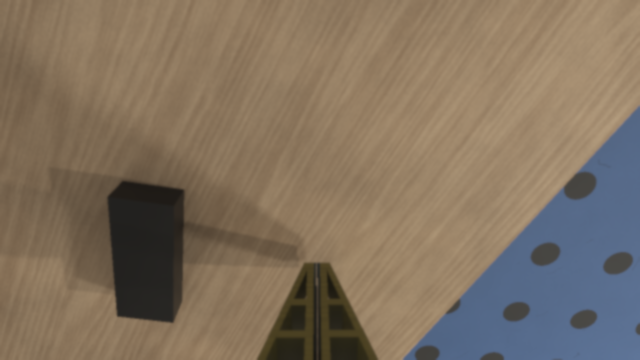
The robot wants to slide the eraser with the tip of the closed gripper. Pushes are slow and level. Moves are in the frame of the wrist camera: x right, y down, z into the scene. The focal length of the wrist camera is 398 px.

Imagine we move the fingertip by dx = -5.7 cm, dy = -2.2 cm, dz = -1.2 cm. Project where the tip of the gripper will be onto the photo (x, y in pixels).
(148, 216)

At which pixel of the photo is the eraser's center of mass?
(149, 255)

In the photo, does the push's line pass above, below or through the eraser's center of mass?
Above it

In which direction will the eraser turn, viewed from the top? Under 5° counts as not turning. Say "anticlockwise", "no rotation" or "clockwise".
anticlockwise
